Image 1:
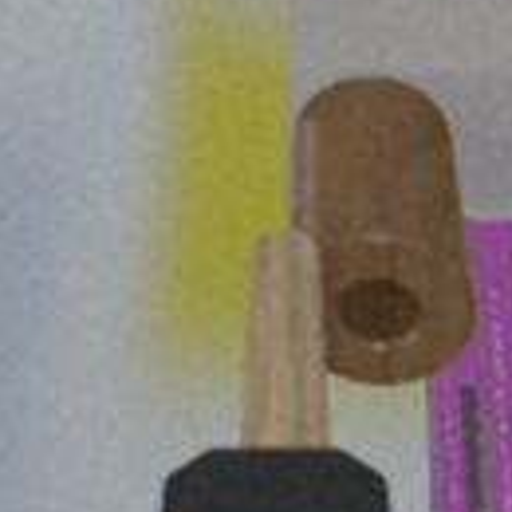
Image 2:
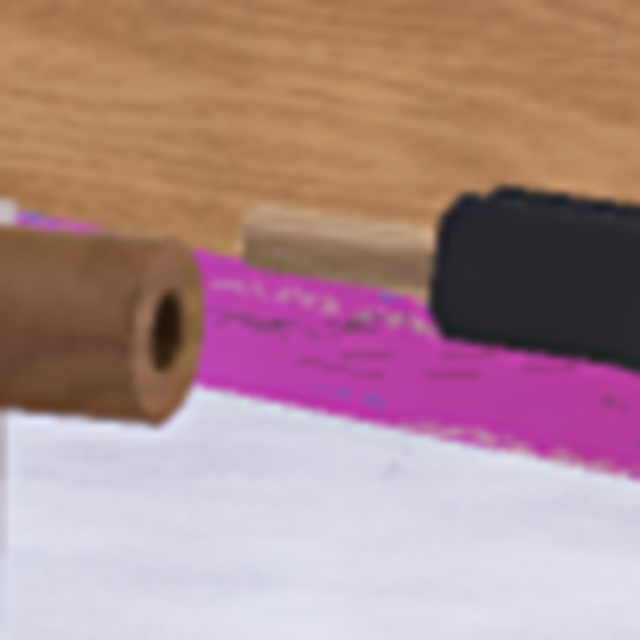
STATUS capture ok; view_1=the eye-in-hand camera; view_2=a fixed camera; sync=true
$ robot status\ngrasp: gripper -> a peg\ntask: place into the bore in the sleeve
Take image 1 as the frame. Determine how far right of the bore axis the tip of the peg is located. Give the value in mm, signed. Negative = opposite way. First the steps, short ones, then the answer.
Tip at (283, 249), bore at (379, 315)
Gap along the axis ≈ 3.0 mm
Pushed straight in, it lands at (285, 219)
Its miss has a component of 94.7 px left
Scale that way ≈ 11.39 px/mm
Offset = 94.7 / 11.39 = 8.3 mm
Final answer: -8.3
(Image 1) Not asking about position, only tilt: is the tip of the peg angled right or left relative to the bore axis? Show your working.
Tip at (283, 249)
10 mm back along its center line: (284, 361)
If it were straight, that would be at (275, 364)
The difference has a component of 8.8 px right
At about 13.57 px/mm, that's 8.8 / 13.57 = 0.6 mm
Its rear end leans asin(0.6 / 10) = 3° that way, so its tip points left
Final answer: left
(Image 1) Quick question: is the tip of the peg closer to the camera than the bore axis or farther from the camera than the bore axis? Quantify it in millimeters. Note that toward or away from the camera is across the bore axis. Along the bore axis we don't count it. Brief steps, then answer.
Image 1: tip at (283, 249), bore at (379, 315)
Image 2: tip at (247, 235), bore at (169, 333)
Let g be the gap along the axis, d the offset away from image 1's camera, and s the offset to the right in image 1
s ≈ -8.3 mm
In image 1 it looks -4.5 mm out along the axis: 0.76 g + 0.64 d + 0.03 s = -4.5
In image 2 it looks 6.3 mm out along the axis: 0.92 g - 0.39 d + 0.05 s = 6.3
Solving: g = 3.0 mm, d = -10.2 mm
Final answer: closer, 10.2 mm
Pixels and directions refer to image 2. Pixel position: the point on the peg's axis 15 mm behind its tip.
(397, 257)
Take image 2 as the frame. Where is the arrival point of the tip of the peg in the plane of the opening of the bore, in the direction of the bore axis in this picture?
(217, 232)
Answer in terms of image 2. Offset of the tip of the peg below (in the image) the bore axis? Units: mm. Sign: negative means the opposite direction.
-9.5
